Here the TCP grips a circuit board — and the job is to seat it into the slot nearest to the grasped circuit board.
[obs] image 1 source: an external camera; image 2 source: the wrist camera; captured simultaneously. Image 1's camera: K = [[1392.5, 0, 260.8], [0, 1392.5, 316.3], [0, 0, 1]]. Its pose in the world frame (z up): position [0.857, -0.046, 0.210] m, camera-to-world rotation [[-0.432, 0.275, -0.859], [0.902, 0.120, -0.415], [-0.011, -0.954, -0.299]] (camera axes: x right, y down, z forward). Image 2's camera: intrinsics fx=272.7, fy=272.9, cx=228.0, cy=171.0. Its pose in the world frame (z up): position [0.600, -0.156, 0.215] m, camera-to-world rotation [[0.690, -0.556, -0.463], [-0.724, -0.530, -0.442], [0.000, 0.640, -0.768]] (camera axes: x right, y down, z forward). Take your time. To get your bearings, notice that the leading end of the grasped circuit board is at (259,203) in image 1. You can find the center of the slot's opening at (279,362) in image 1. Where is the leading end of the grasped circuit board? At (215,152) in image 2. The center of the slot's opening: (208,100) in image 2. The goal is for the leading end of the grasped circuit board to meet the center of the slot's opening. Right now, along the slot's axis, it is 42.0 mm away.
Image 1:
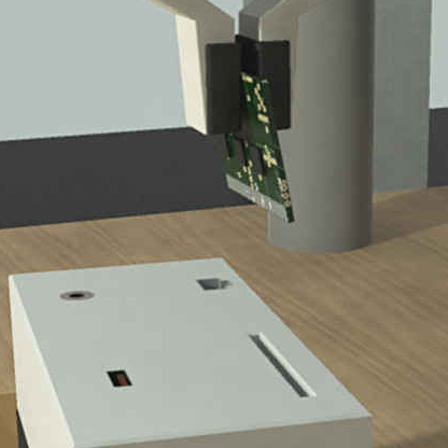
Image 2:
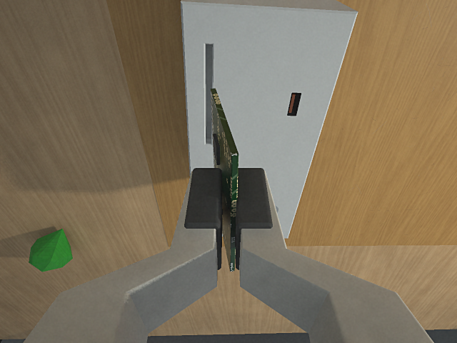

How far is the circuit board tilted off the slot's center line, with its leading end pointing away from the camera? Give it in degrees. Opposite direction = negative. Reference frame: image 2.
0

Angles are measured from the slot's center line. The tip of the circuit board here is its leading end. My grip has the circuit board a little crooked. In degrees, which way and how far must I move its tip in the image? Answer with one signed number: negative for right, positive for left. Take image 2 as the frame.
-11°

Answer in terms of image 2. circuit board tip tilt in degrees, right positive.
-11

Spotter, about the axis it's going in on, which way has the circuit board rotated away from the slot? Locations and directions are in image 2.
Counterclockwise

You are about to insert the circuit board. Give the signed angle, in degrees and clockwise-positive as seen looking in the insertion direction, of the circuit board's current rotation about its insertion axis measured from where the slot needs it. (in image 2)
-3°

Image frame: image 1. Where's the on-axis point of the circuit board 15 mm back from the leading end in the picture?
(247,144)

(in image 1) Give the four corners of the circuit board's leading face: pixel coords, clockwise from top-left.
(228,187), (234,186), (294,221), (287,223)

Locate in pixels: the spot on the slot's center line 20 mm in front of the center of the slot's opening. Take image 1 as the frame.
(278,287)

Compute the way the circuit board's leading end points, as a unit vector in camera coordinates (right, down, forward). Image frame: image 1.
[0.19, 0.93, 0.32]

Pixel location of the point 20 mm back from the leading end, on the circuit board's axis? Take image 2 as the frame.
(224,191)

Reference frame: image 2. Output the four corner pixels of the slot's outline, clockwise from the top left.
(205,44), (212,44), (211,144), (205,144)

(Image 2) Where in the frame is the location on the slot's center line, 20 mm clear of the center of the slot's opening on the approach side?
(205,121)

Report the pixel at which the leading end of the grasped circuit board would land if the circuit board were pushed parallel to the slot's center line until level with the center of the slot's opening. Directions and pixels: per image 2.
(218,101)

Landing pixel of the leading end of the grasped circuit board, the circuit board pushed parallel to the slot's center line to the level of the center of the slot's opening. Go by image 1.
(261,364)

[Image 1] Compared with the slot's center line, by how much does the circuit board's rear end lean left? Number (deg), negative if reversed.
11

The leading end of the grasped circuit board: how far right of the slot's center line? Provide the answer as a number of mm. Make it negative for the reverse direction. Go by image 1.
-5

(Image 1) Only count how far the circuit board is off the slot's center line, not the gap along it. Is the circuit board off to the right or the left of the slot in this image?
The left
